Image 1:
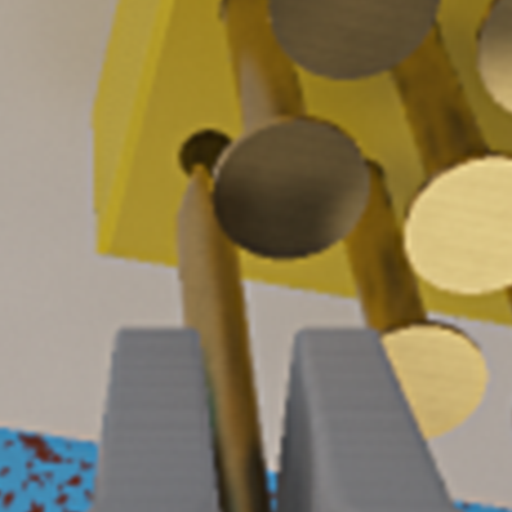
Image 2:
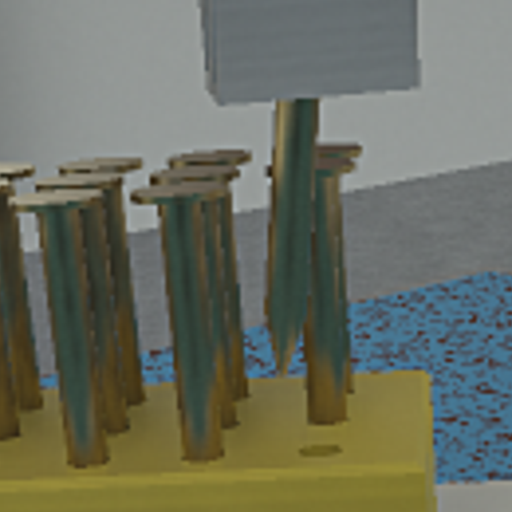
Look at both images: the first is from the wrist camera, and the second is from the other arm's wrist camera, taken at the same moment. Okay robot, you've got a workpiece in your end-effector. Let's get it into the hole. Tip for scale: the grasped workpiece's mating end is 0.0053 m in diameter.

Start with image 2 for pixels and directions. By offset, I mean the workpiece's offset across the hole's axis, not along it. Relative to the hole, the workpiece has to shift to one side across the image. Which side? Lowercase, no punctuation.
right
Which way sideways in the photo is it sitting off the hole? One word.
left
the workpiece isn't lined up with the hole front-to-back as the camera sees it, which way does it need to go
back, away from the camera
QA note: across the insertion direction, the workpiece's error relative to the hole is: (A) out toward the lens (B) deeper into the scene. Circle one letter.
A
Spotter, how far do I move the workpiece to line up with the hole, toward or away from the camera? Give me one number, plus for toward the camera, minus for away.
-2.2 mm
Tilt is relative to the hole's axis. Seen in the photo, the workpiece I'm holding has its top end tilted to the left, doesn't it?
No
